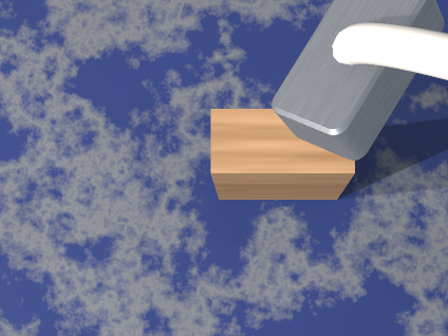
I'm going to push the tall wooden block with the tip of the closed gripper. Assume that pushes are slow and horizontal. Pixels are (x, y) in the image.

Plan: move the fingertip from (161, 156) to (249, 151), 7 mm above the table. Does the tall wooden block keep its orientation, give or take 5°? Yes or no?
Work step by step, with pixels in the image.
In the image, it goes mostly right.
The center of mass is at (280, 158). Projected to the push's height, it's at (278, 170).
The push's line passes above the center of mass.
Pushing right, above the center of mass, turns it clockwise.
Answer: No
